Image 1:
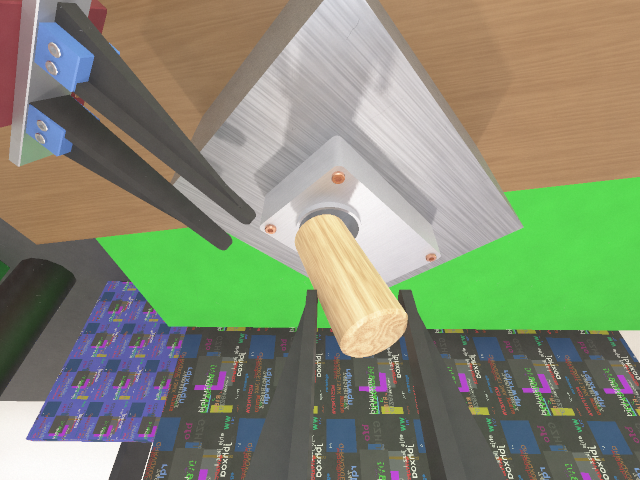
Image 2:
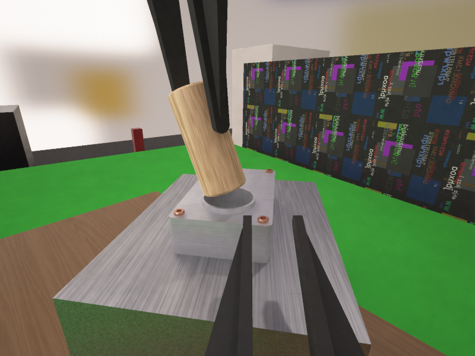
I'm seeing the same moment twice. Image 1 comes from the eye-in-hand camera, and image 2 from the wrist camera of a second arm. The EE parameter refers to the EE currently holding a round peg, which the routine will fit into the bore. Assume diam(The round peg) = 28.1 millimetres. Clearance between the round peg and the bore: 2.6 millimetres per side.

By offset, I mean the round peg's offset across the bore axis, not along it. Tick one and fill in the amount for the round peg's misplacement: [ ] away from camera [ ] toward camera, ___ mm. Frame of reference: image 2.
Toward camera, 7 mm

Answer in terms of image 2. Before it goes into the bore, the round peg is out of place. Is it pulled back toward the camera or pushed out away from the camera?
Pulled back

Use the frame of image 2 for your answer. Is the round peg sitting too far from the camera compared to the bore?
No

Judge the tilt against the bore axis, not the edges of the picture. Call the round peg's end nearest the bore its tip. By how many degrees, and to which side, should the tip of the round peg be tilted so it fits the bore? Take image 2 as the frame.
19° to the left

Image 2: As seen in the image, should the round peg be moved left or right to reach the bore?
Right

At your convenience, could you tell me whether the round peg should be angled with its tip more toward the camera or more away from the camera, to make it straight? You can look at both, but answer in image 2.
Away
